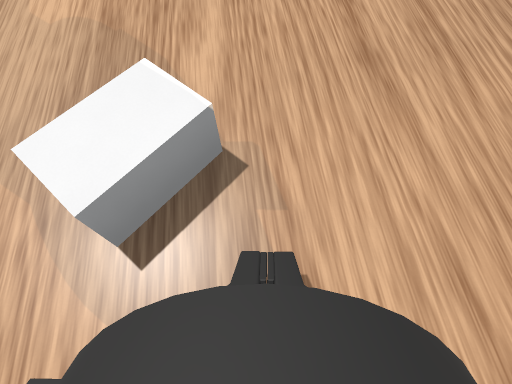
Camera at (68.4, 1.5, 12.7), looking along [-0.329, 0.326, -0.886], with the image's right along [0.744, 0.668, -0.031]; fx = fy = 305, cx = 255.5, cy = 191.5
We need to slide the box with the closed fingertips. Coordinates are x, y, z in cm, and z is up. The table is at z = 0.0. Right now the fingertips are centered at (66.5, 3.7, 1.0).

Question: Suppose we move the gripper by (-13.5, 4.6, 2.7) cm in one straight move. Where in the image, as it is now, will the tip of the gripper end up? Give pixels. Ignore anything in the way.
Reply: (121, 3)

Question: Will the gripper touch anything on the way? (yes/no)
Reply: yes
